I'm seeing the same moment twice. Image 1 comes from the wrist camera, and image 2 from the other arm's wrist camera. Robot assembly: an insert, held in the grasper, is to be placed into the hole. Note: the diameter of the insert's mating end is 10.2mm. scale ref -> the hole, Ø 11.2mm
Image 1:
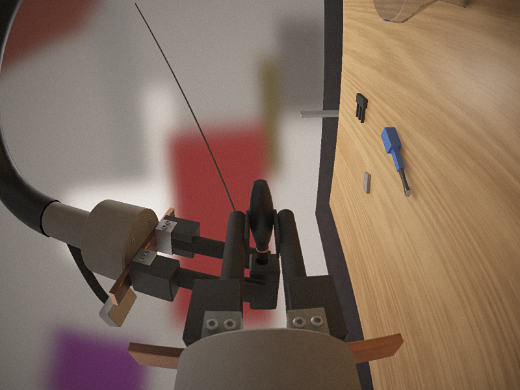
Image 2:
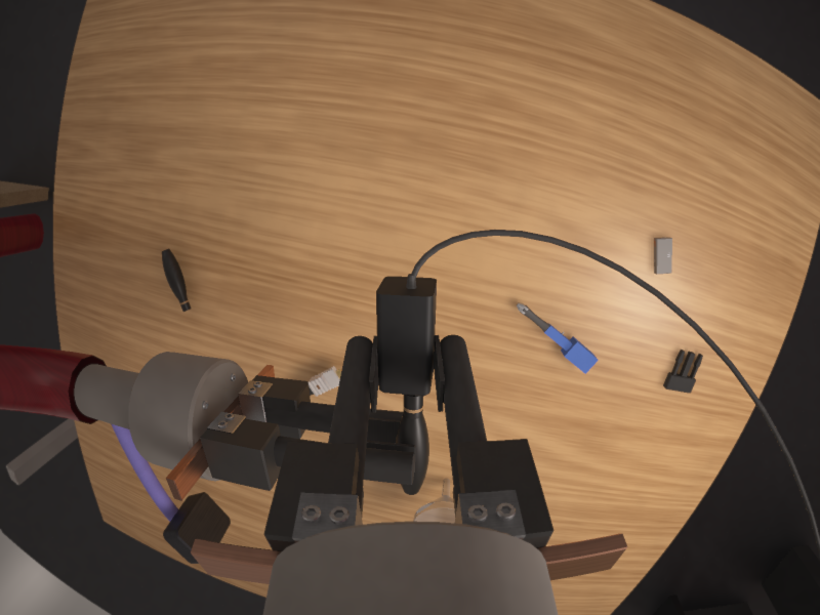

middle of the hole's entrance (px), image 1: (261, 260)
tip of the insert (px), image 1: (262, 255)
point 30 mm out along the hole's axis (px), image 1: (262, 233)
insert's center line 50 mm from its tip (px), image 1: (261, 205)
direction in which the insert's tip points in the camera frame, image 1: [0.03, 0.87, 0.49]
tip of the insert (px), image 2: (413, 391)
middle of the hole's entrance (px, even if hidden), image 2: (410, 385)
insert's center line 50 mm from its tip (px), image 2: (411, 465)
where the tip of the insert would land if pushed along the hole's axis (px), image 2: (413, 384)
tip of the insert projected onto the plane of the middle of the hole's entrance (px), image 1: (262, 259)
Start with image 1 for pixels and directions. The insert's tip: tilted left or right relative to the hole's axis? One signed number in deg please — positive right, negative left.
3
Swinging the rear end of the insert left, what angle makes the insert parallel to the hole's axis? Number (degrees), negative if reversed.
-3
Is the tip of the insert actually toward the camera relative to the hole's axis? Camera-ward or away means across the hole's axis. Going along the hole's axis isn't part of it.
no
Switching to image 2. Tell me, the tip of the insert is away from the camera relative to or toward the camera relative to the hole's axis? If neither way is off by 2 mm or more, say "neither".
neither
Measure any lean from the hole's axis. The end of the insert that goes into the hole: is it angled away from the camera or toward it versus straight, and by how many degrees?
Away from the camera, 3°
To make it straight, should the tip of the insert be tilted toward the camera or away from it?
The tip should be tilted 3° toward the camera.
